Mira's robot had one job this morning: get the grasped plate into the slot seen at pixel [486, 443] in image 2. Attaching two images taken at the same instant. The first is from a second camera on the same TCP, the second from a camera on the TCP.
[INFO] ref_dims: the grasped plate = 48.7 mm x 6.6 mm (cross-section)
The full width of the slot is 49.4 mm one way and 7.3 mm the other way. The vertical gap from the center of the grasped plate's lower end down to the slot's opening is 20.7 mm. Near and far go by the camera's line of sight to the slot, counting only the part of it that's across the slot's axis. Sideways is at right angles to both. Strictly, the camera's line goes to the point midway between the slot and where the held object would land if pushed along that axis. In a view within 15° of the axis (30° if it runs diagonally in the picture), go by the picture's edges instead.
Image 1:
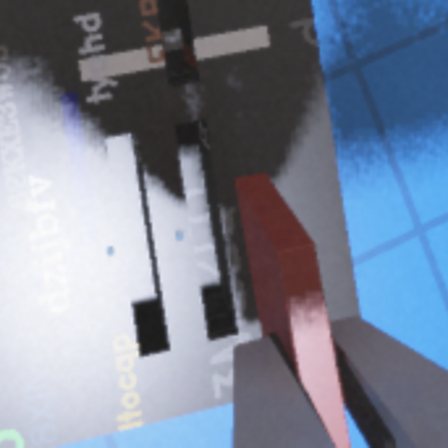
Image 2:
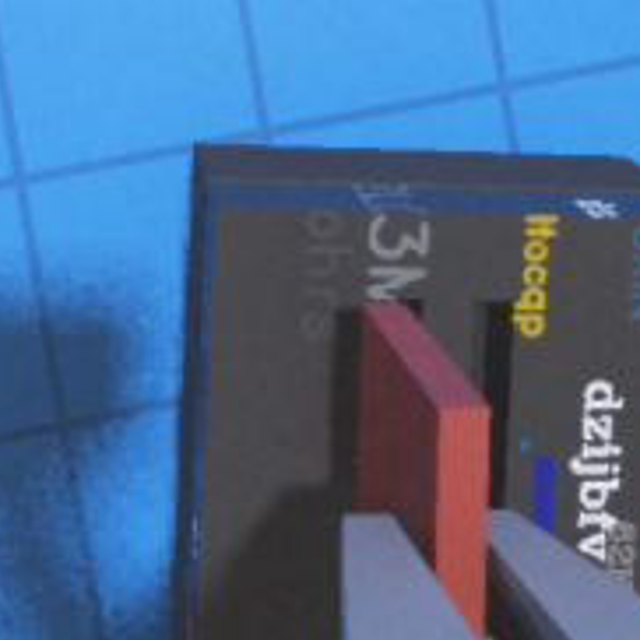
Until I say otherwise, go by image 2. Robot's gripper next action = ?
Tilt the grasped plate's tail end 3° to the left, pivoting on its leading end. Move the grasped plate 16.7 mm to the right and 18.1 mm away from the viewer. Then guide it straight in.
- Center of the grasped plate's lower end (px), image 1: (270, 291)
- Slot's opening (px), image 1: (138, 244)
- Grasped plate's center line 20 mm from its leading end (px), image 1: (295, 339)
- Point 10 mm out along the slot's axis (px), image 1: (145, 262)
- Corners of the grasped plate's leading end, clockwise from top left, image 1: (234, 178), (265, 171), (306, 404), (275, 411)
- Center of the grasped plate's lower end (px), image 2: (379, 461)
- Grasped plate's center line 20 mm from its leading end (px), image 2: (418, 530)
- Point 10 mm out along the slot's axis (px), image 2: (505, 472)
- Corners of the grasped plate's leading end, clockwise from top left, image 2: (362, 304), (403, 303), (395, 617), (354, 620)
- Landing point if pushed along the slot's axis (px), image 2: (352, 402)
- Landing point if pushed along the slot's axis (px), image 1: (244, 252)

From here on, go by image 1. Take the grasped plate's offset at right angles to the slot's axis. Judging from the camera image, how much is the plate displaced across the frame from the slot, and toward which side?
20.1 mm toward the right
